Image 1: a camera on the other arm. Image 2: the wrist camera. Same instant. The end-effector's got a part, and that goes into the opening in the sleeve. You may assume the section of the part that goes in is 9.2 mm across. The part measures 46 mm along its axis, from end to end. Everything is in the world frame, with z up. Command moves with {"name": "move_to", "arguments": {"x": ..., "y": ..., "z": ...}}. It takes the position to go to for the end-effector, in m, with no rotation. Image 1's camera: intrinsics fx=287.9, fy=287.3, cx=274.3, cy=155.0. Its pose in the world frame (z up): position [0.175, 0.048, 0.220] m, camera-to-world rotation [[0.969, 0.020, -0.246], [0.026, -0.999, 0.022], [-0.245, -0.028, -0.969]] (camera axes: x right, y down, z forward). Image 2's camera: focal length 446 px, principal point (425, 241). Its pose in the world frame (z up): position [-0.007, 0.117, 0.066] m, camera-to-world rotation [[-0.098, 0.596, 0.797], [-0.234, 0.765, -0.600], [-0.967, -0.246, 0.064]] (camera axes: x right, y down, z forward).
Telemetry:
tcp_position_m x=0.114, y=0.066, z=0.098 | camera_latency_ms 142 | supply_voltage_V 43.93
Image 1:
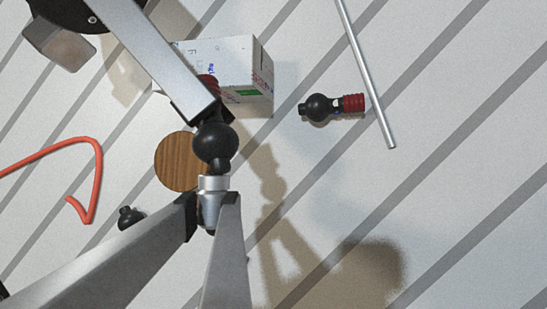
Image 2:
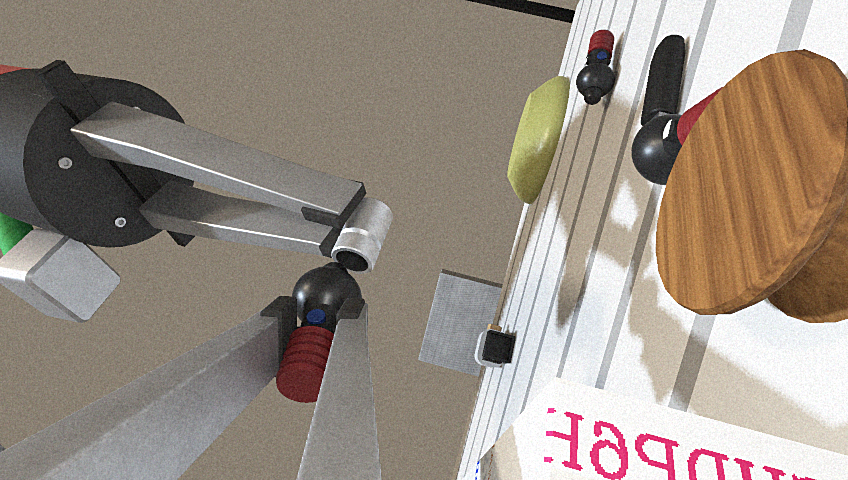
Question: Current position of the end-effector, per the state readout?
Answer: x=0.114, y=0.066, z=0.098

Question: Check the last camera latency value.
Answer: 142 ms
